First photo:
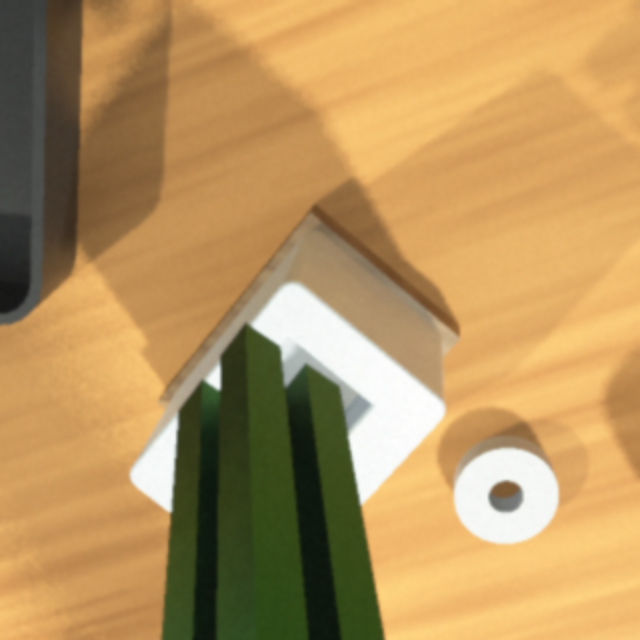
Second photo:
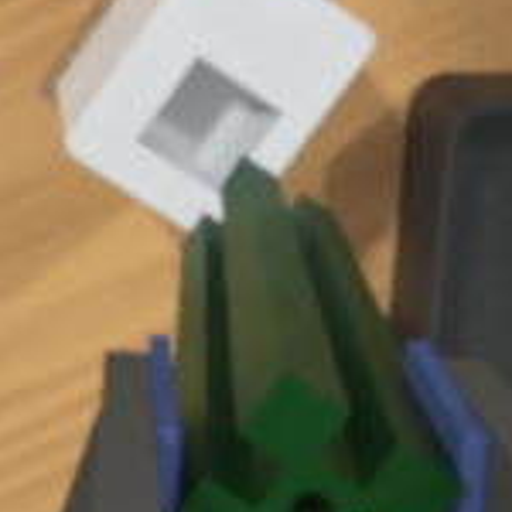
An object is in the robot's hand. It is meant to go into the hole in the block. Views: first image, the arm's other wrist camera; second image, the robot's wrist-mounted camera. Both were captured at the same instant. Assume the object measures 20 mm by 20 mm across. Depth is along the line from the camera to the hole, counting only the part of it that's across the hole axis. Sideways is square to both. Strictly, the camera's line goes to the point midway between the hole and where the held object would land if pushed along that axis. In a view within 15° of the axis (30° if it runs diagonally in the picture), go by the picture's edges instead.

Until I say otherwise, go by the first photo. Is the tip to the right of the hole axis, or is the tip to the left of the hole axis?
left

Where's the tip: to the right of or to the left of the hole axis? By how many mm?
7.2 mm left

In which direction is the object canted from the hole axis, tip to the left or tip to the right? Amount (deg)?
10° left

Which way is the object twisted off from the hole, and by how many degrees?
Counterclockwise, 2°

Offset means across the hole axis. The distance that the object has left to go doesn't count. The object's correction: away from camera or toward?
Away from the camera.

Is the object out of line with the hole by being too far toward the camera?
Yes

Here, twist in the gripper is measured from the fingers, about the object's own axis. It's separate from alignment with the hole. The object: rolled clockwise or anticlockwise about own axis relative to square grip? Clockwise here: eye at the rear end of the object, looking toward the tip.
clockwise

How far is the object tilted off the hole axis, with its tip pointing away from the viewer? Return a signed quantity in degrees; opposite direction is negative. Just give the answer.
-4

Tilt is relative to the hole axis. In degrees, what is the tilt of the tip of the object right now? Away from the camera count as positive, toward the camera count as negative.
-4°
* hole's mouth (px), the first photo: (295, 410)
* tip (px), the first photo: (258, 398)
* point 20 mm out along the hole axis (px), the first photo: (285, 445)
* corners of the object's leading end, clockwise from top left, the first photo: (245, 322), (340, 385), (270, 469), (177, 410)
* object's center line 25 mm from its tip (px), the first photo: (262, 466)
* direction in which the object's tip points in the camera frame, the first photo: [-0.02, -0.52, 0.86]
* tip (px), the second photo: (257, 228)
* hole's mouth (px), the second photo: (210, 129)
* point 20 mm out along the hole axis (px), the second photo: (226, 157)
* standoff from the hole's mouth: 28.3 mm
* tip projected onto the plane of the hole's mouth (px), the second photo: (232, 183)
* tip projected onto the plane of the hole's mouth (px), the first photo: (275, 352)
